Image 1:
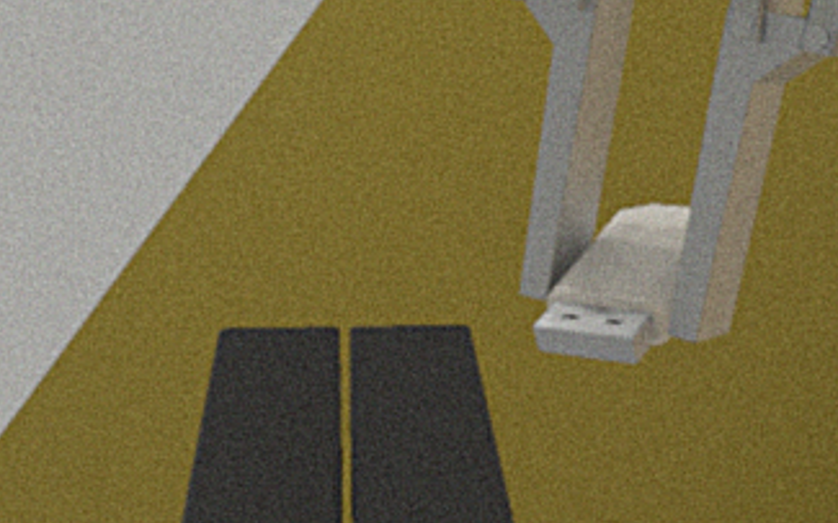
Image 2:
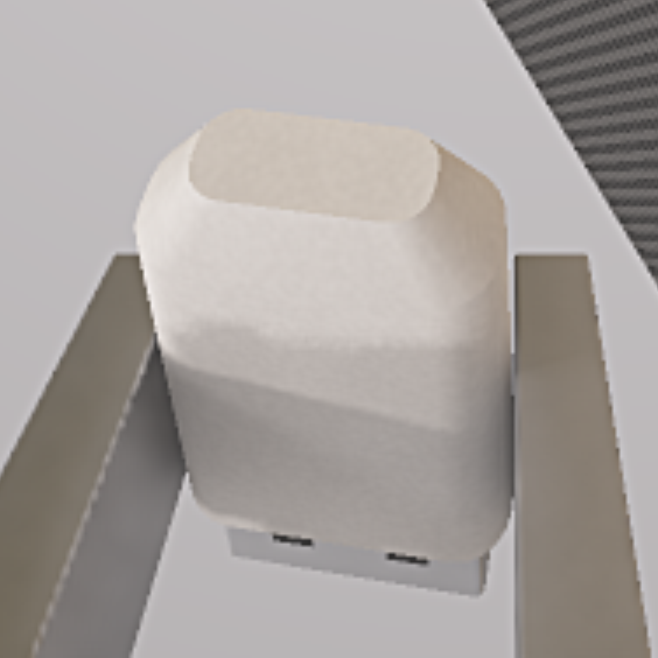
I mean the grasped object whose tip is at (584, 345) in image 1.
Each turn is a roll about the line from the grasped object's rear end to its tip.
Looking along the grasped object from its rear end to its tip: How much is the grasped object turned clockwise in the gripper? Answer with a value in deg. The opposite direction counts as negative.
8.7
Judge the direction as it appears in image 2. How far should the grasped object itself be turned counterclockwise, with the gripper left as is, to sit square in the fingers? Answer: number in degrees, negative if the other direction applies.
8.7
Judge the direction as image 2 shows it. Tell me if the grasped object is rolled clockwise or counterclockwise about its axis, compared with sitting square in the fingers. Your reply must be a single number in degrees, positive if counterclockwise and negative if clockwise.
-8.7
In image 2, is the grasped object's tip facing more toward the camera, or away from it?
Away
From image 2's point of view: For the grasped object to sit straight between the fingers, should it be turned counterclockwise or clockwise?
Counterclockwise
